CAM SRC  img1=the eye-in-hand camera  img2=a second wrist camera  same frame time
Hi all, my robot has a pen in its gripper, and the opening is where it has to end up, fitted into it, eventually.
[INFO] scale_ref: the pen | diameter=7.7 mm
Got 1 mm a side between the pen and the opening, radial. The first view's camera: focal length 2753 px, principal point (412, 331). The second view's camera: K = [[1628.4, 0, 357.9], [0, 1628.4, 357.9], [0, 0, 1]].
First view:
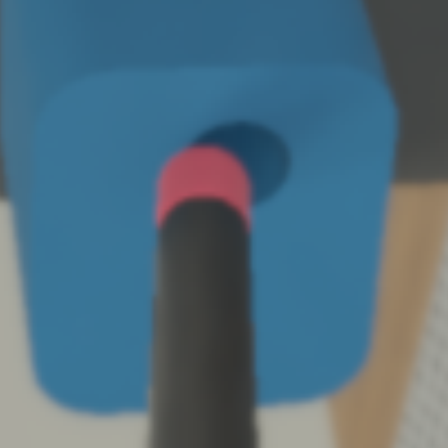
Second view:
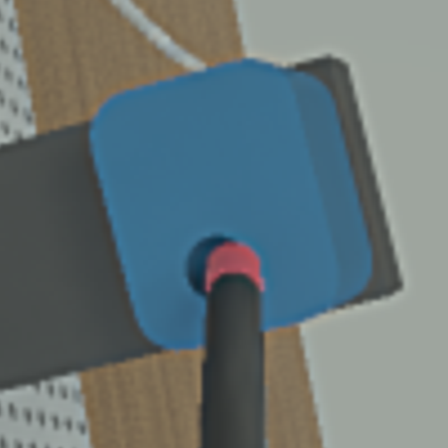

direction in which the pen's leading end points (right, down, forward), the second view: [-0.07, -0.38, 0.92]
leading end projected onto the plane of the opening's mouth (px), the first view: (199, 166)
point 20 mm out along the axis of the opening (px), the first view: (270, 315)
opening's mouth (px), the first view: (235, 167)
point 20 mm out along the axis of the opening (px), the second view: (182, 277)
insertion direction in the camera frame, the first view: [-0.19, -0.65, 0.74]
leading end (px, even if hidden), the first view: (203, 185)
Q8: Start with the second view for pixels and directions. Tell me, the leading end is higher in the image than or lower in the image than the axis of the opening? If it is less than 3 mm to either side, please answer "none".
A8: none
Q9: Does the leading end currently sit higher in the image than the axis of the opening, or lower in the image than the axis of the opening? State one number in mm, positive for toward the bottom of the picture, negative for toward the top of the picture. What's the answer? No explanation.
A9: -0.6
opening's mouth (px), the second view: (217, 268)
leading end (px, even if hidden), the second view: (234, 266)
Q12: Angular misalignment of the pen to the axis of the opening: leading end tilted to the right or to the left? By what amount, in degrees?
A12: left, 12 degrees
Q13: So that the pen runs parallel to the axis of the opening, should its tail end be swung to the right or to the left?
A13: left
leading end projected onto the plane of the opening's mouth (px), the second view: (238, 265)
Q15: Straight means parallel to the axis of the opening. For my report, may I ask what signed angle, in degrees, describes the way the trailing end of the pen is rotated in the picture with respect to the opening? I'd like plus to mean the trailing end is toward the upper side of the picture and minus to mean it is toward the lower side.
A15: -16°
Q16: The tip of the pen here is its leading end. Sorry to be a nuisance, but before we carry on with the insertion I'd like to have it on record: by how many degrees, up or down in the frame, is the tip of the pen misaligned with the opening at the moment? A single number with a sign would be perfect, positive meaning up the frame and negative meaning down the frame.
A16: +16°
